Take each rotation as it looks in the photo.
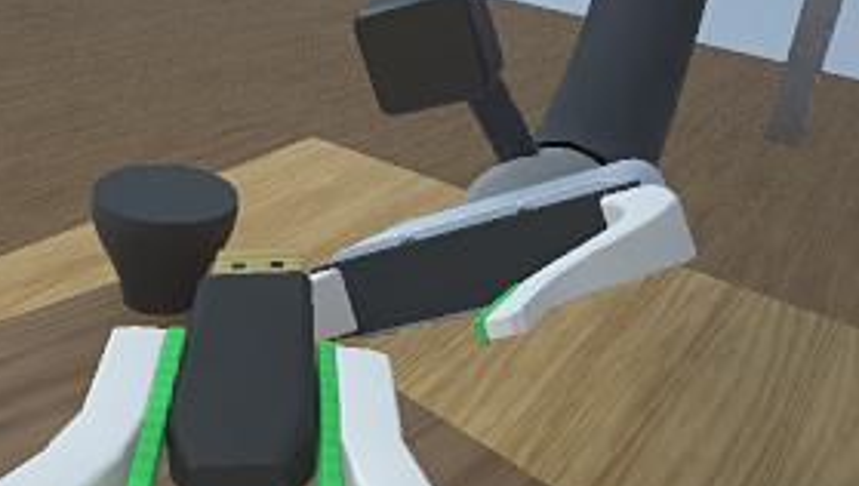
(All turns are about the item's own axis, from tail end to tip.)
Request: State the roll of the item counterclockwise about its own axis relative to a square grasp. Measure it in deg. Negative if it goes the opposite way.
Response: 9
